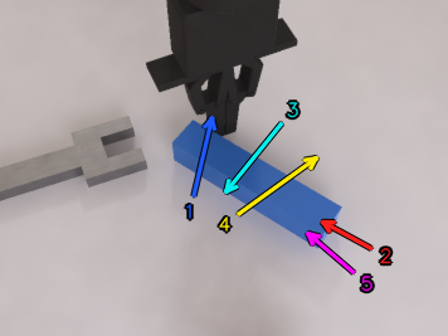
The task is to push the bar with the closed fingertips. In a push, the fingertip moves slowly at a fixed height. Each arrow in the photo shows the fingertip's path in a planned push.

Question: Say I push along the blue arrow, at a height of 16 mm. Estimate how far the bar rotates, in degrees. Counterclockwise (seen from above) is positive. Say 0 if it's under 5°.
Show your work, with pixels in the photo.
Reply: The push goes from (193, 195) to (211, 118).
In the photo, it goes mostly up.
The center of mass is at (253, 182).
The push's line passes left of the center of mass.
Pushing up, left of the center of mass, turns it clockwise.
Answer: -31
